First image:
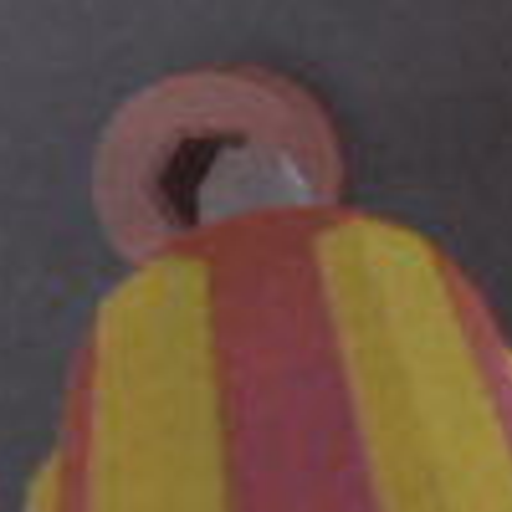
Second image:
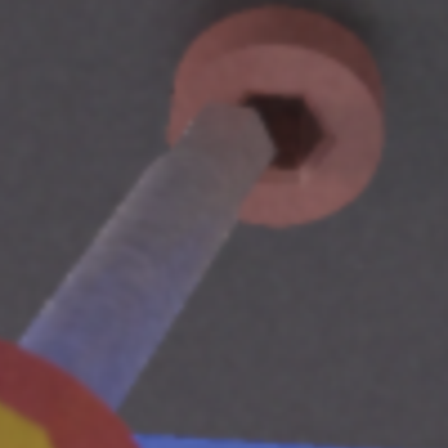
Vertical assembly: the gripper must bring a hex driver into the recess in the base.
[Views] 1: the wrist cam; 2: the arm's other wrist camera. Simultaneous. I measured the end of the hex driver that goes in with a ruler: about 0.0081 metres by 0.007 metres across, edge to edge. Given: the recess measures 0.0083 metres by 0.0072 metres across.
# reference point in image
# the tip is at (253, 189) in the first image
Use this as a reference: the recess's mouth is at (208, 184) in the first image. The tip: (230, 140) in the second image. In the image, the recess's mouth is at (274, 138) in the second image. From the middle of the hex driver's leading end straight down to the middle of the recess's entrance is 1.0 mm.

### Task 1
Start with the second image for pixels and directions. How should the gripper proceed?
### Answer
Swing the hex driver's rear end 15 degrees to the right and 4 degrees away from the viewer, pivoting on its tip. Move the hex driver 3.6 mm to the right. Then push it straight in.
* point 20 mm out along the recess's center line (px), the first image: (135, 237)
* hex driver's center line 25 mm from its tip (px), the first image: (269, 282)
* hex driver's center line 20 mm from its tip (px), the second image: (148, 259)
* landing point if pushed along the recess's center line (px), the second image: (231, 133)
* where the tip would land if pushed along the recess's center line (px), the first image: (256, 186)
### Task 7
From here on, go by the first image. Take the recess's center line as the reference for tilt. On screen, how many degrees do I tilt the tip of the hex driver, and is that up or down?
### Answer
5°, down
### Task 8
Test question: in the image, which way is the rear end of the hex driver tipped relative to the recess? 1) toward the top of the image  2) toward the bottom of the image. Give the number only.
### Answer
2
